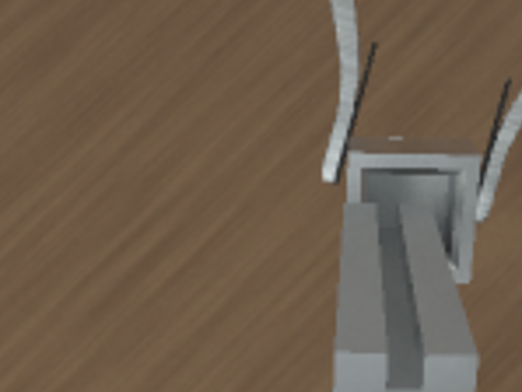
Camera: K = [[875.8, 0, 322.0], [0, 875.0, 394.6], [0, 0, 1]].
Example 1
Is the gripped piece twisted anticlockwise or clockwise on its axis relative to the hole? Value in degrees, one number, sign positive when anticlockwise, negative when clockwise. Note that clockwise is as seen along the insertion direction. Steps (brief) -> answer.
Across its tip, its midline runs from (343, 244) to (427, 246)
Matched to the hole, that would run from (343, 244) to (427, 246)
So it's rolled about 0°
Final answer: 0
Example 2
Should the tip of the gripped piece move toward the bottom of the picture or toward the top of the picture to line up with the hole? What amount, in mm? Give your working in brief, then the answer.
Tip at (385, 245), hole at (410, 220)
Gap along the axis ≈ 2.2 mm
Pushed straight in, it lands at (385, 242)
Its miss has a component of 23.0 px toward the bottom of the picture
Scale that way ≈ 4.13 px/mm
Offset = 23.0 / 4.13 = 5.6 mm
Final answer: Up, 5.6 mm
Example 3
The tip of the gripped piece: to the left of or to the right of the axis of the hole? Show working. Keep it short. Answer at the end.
Tip at (385, 245), hole at (410, 220)
Gap along the axis ≈ 2.2 mm
Pushed straight in, it lands at (385, 242)
Its miss has a component of 24.9 px to the left
Scale that way ≈ 4.21 px/mm
Offset = 24.9 / 4.21 = 5.9 mm
Final answer: Left
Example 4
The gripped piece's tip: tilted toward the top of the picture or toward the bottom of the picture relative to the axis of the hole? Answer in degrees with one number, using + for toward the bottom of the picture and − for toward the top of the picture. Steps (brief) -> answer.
Tip at (385, 245)
50 mm back along its center line: (392, 319)
If it were straight, that would be at (392, 317)
The difference has a component of 1.3 px toward the bottom of the picture
At about 5.07 px/mm, that's 1.3 / 5.07 = 0.3 mm
Its back end leans asin(0.3 / 50) = 0° that way
Final answer: 0
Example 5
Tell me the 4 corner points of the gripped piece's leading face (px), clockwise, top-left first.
(344, 202), (430, 204), (424, 286), (342, 284)
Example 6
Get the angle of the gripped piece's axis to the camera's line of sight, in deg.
16 deg
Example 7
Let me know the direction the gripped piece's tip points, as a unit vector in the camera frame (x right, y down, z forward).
[0.04, -0.43, 0.90]
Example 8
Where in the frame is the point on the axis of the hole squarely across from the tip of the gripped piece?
(411, 222)
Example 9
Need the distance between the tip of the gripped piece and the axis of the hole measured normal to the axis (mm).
8.1 mm
